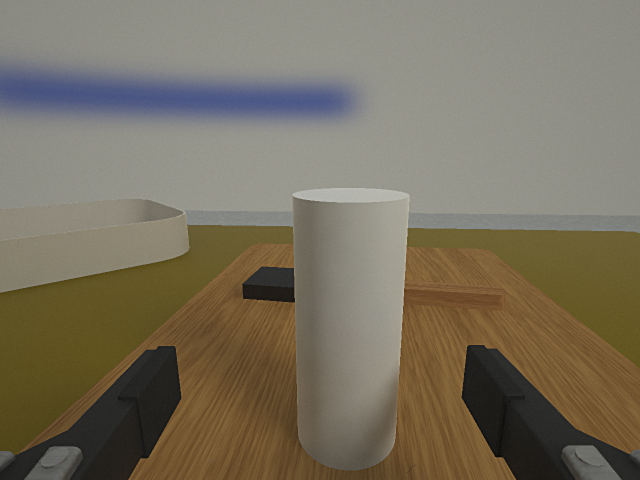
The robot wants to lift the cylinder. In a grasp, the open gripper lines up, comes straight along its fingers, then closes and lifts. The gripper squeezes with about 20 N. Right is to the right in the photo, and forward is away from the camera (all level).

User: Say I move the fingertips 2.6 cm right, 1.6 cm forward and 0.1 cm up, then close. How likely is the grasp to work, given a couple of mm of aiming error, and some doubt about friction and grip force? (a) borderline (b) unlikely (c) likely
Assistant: a

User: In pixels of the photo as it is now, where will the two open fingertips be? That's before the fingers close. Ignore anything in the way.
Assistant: (266, 344) and (518, 343)

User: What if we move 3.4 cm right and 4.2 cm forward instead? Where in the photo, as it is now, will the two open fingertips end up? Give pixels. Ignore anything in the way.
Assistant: (293, 314) and (505, 314)

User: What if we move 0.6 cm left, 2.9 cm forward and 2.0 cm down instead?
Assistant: (196, 371) and (418, 371)

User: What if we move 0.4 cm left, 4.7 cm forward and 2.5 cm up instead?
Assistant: (203, 258) and (417, 257)

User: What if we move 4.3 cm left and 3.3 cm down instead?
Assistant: (66, 454) and (332, 454)

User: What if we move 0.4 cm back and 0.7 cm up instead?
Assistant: (171, 359) and (470, 358)
